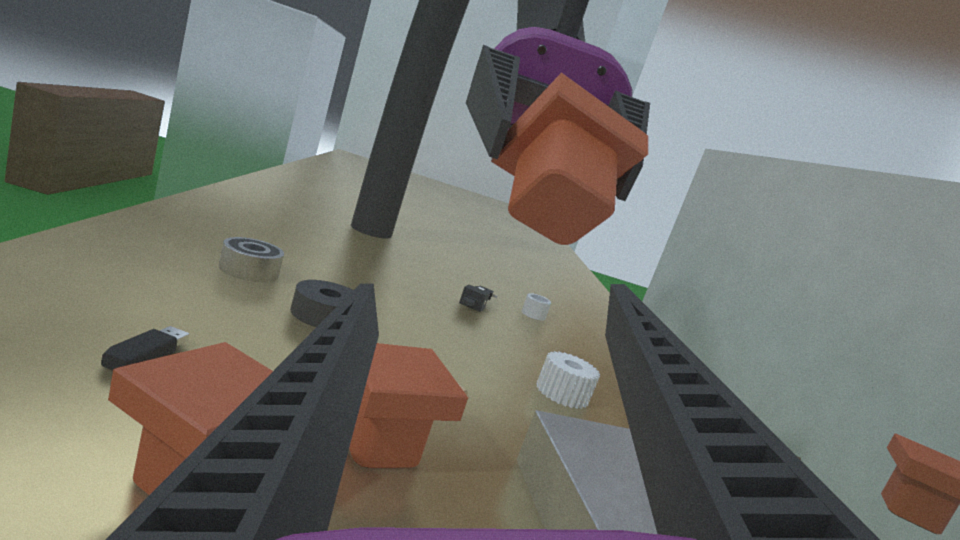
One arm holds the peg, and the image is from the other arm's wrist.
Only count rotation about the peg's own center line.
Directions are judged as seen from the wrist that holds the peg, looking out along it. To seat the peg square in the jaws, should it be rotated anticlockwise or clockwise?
clockwise
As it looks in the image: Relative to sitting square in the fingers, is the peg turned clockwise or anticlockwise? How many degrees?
18° clockwise
